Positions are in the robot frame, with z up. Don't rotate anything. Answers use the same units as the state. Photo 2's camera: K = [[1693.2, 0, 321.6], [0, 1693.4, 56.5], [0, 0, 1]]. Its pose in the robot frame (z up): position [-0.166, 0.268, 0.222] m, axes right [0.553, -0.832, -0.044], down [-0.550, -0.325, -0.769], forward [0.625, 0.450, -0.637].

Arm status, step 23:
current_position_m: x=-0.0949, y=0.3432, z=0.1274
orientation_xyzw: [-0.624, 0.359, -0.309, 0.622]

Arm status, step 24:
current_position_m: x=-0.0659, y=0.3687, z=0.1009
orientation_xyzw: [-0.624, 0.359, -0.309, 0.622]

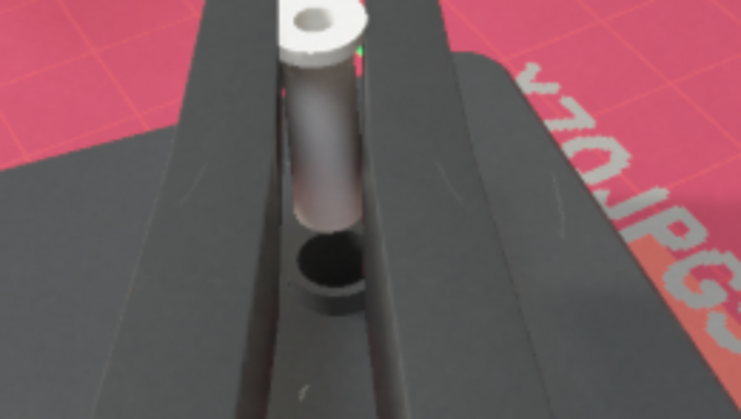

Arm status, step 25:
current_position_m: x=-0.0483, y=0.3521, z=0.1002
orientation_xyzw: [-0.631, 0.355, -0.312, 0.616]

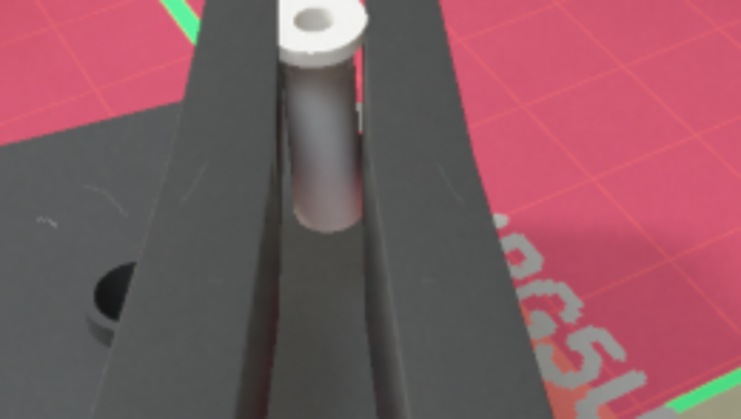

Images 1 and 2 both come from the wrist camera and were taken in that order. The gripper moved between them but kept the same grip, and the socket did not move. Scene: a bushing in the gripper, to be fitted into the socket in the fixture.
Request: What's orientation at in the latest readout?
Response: [-0.631, 0.355, -0.312, 0.616]
